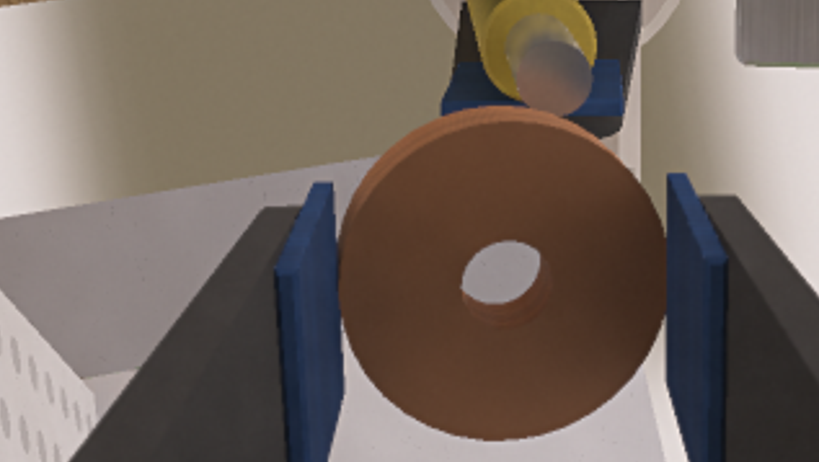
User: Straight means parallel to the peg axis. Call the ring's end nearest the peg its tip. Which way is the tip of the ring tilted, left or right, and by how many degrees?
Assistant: Left, 4.7 degrees
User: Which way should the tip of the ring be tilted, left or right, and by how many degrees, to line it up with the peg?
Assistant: Right, 4.7 degrees
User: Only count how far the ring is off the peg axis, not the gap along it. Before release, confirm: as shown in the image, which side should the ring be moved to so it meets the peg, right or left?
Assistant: Right
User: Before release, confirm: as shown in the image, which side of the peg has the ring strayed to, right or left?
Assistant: Left
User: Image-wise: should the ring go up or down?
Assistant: Up
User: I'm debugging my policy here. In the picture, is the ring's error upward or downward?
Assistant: Downward
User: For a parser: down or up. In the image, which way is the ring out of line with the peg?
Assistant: down
